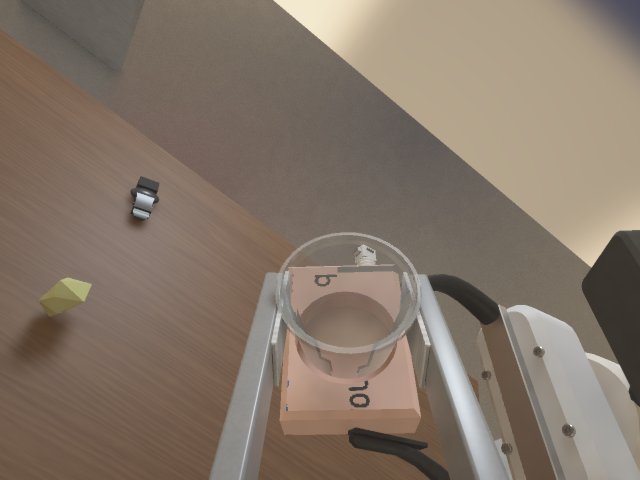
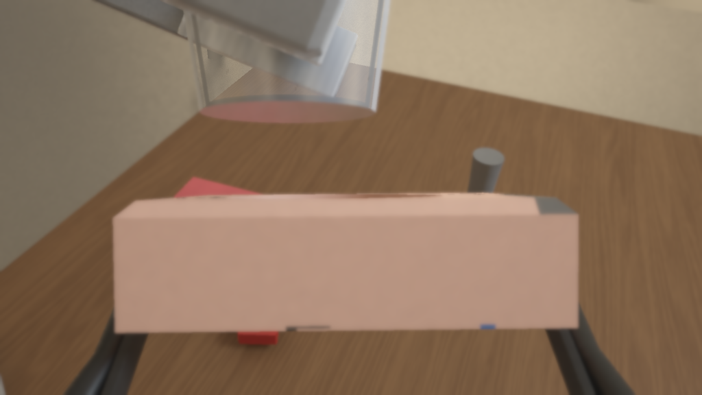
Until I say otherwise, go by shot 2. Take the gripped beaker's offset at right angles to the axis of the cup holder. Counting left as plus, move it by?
-7.2 mm
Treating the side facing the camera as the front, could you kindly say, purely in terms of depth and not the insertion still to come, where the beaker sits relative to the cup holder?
Behind it
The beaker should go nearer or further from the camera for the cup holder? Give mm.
Nearer, 0.6 mm.
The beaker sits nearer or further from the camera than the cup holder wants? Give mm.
Further, 0.6 mm.
